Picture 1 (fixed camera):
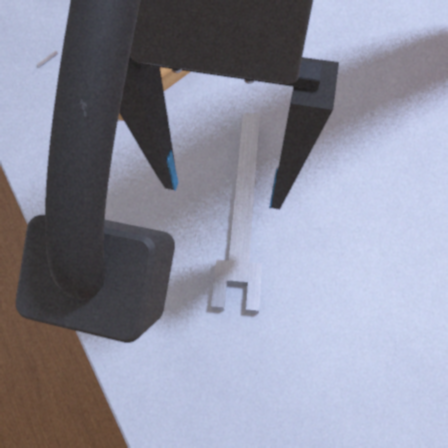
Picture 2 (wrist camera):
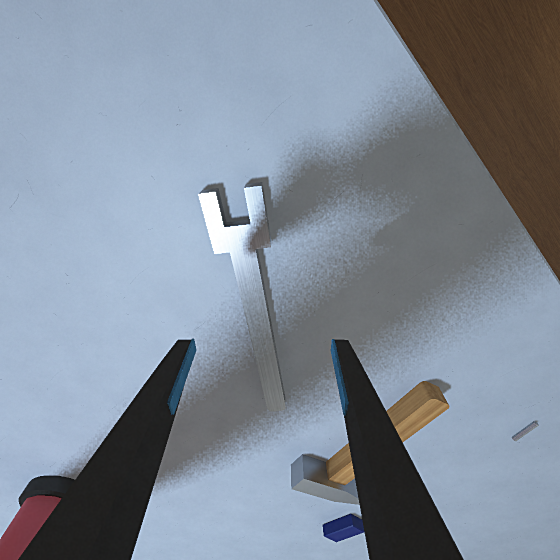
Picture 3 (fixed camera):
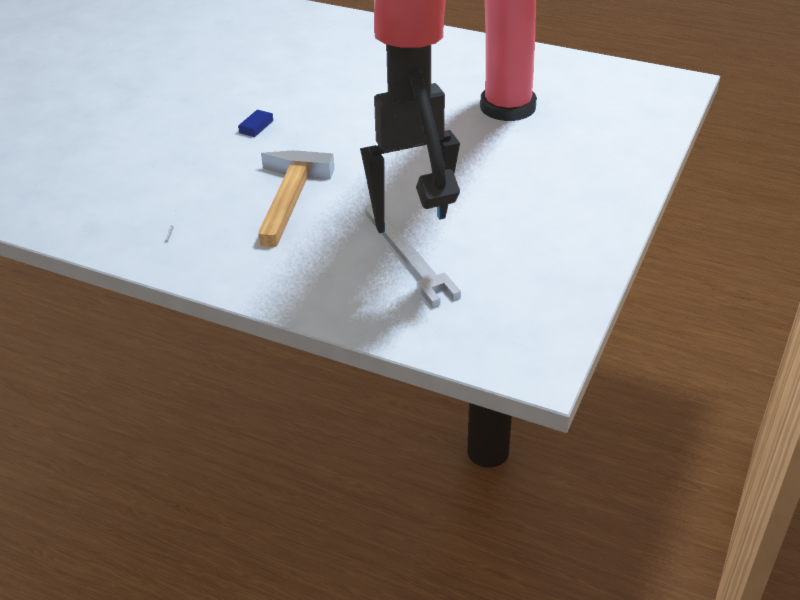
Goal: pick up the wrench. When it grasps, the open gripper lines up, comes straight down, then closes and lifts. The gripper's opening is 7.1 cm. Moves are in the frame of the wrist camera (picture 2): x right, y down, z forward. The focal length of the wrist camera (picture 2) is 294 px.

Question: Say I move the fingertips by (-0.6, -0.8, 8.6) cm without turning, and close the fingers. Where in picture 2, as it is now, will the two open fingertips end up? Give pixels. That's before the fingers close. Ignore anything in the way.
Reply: (219, 311) and (305, 311)

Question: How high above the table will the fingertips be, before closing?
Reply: 0.6 cm

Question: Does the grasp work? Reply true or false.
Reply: true

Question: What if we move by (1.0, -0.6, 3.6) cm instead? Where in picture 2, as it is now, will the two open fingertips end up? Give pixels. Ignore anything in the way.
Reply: (226, 323) and (337, 323)

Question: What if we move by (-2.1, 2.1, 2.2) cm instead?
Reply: (171, 371) and (289, 371)

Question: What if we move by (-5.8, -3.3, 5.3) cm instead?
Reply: (134, 280) and (235, 280)

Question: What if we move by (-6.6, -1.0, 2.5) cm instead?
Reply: (98, 318) and (214, 318)
